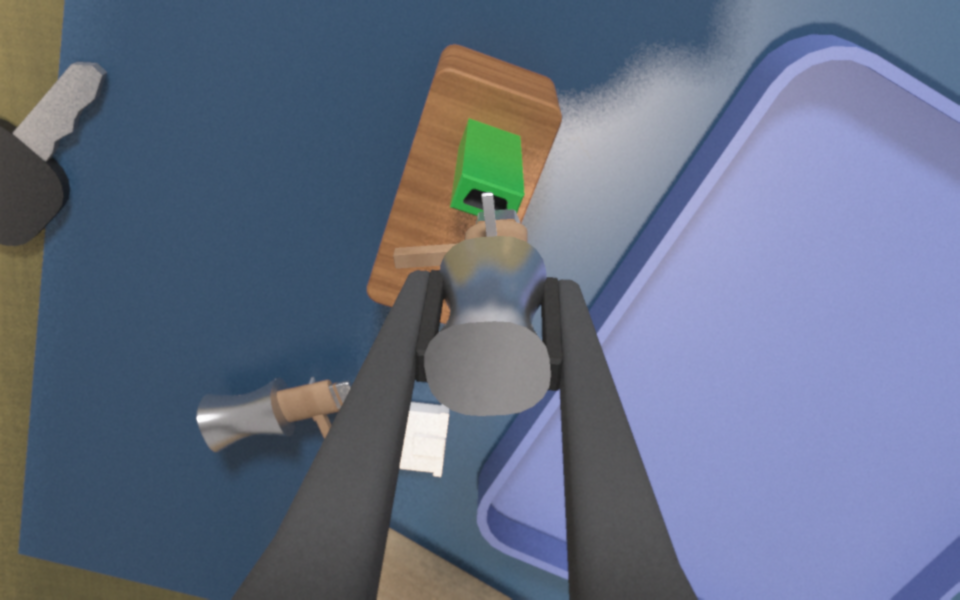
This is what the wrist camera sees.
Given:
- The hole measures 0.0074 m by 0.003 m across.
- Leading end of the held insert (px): (497, 217)
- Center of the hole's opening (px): (487, 201)
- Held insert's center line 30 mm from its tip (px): (489, 332)
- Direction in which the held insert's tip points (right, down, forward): [0.05, -0.55, 0.84]
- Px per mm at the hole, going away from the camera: 6.0
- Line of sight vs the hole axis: 21°
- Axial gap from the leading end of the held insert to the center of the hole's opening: 5.6 mm
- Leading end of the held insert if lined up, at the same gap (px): (486, 215)
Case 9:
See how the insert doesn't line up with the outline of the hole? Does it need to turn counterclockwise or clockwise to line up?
clockwise
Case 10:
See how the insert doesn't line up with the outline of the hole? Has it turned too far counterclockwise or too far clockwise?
counterclockwise
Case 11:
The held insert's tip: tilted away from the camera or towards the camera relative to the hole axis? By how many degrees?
Towards, 6°
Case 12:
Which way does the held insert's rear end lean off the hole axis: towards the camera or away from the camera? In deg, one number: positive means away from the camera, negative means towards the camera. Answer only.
6
